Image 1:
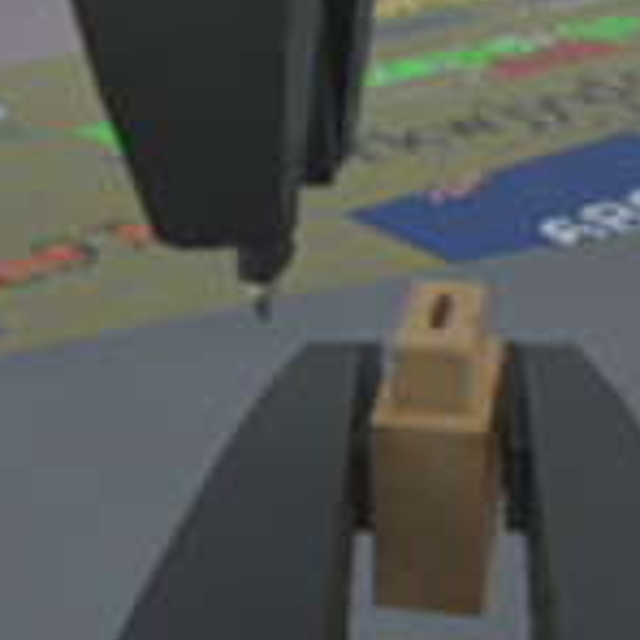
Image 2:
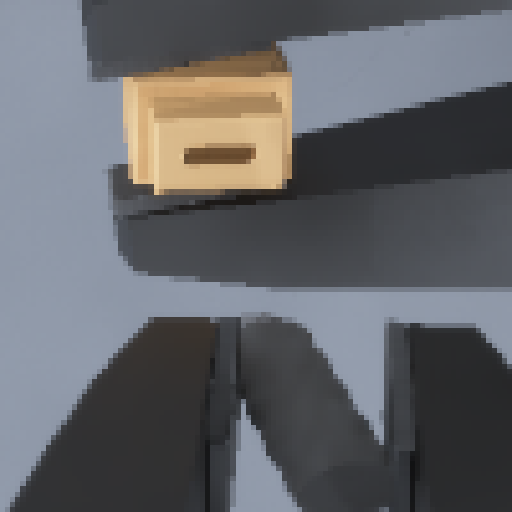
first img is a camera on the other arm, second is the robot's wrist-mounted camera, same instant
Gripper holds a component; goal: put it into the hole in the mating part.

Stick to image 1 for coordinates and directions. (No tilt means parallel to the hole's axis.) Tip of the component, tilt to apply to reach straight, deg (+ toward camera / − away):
8°

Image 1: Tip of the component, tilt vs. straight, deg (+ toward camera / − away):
-8°
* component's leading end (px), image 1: [268, 307]
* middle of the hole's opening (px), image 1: [440, 310]
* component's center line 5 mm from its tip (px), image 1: [265, 257]
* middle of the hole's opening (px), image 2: [220, 155]
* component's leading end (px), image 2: [249, 319]
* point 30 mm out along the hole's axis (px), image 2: [267, 313]
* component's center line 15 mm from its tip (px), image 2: [298, 403]
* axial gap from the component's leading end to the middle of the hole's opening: 0.04 cm
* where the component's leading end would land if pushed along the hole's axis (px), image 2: [248, 317]
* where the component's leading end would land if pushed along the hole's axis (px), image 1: [268, 312]
